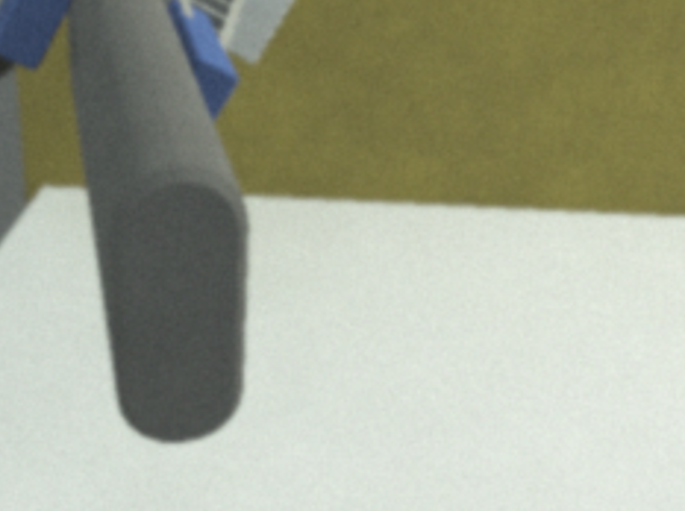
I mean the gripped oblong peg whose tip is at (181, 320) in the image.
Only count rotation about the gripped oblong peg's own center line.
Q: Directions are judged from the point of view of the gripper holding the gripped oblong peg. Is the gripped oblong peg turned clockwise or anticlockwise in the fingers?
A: clockwise
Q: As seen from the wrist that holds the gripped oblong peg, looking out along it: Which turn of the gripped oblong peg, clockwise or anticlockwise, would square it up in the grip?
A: anticlockwise
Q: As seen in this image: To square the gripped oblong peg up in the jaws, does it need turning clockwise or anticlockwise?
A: clockwise
